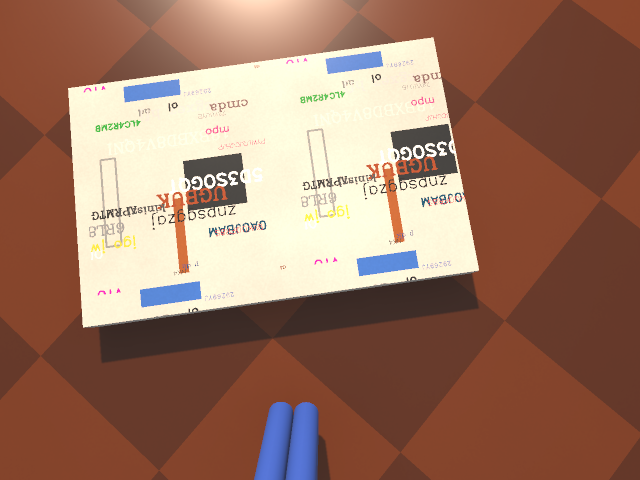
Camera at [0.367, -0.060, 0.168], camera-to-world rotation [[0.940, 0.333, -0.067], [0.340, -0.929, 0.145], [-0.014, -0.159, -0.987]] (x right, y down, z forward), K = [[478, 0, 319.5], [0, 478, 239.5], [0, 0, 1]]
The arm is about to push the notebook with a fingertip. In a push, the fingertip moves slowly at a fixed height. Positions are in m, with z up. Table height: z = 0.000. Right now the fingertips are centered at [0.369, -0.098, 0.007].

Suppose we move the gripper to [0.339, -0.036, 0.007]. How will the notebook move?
It slides along with almost no turn.
